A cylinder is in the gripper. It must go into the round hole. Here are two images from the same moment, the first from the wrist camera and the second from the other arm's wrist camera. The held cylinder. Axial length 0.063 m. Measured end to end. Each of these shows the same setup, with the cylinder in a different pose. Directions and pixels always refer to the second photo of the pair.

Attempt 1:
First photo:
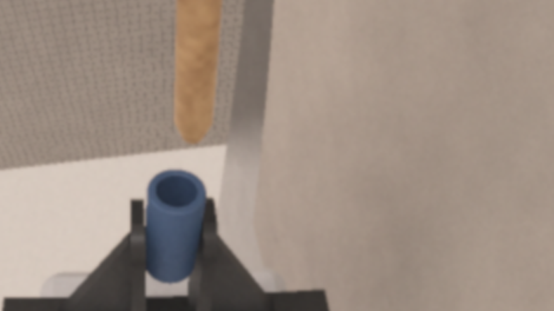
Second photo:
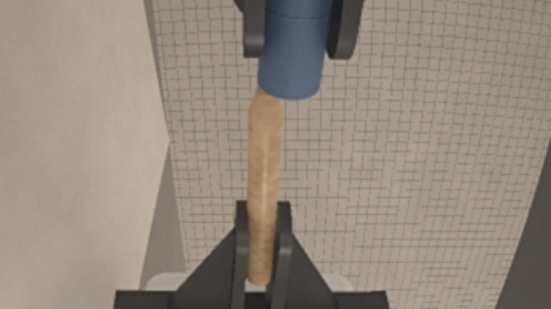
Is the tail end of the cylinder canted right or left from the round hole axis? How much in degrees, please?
Right, 2.1°

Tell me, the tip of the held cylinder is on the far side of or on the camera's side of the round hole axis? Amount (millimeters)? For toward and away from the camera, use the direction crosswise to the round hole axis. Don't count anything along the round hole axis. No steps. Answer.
Far side, 8 mm

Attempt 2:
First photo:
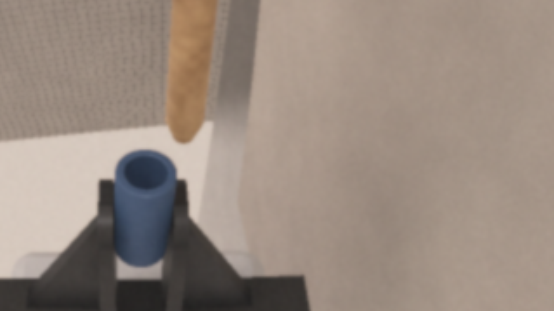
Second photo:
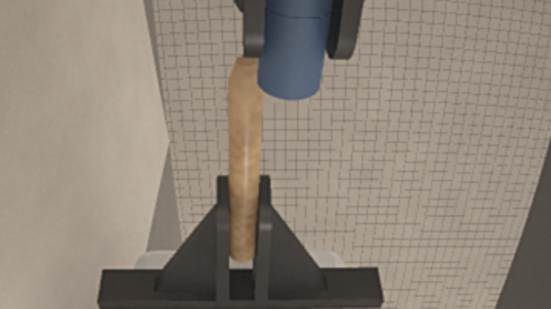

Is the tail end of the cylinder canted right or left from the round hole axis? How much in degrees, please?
Right, 1.1°

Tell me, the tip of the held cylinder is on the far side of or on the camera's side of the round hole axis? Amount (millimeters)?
Far side, 8 mm
